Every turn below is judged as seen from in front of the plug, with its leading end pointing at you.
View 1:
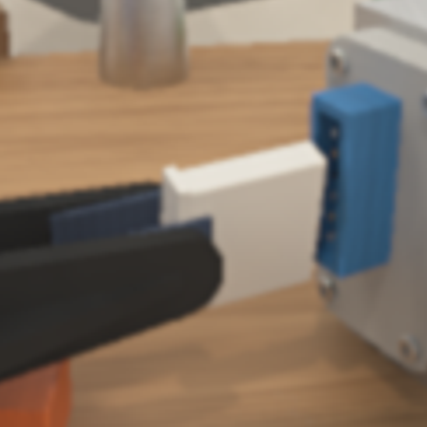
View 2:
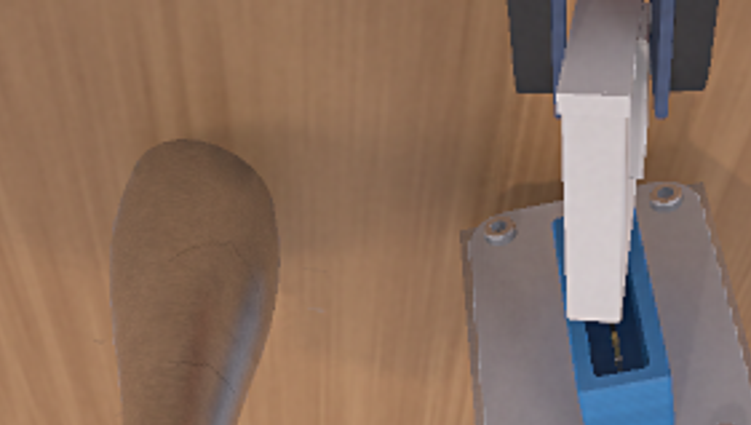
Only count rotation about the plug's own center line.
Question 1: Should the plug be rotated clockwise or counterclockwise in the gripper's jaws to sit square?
clockwise
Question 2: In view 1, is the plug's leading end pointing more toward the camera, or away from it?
away
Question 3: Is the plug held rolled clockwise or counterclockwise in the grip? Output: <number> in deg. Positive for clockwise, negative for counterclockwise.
-6.3
